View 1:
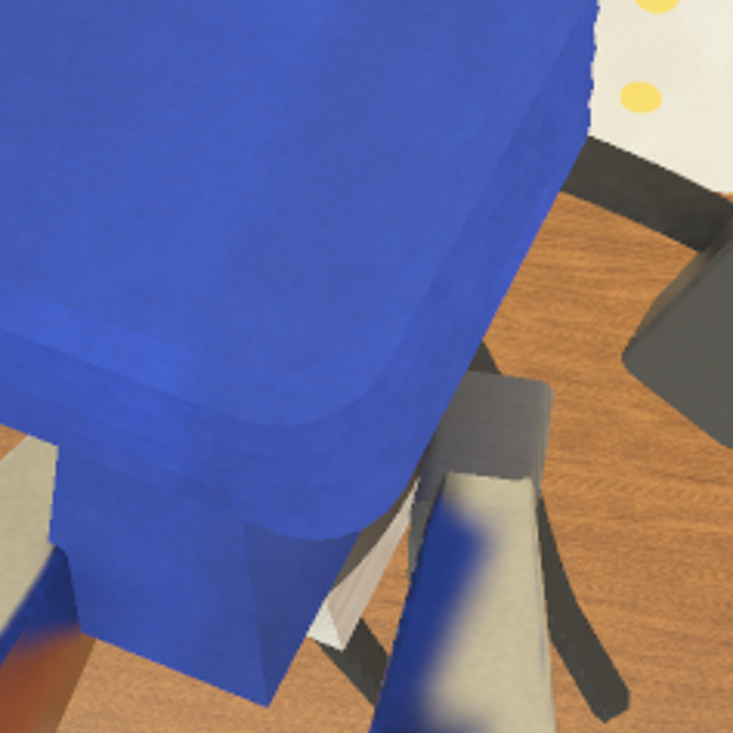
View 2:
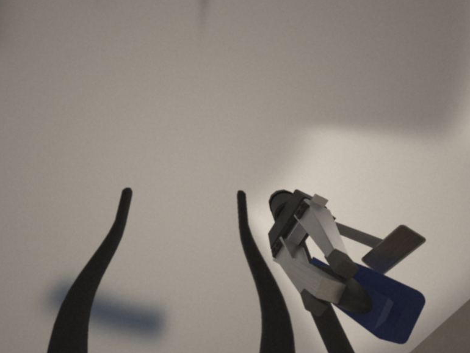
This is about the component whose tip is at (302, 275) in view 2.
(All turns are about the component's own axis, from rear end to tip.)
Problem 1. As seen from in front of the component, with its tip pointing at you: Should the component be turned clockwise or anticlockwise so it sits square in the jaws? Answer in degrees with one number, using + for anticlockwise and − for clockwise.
-15

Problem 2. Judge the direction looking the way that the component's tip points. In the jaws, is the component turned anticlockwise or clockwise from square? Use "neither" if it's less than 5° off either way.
clockwise

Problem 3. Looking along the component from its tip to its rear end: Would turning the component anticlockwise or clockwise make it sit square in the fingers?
clockwise
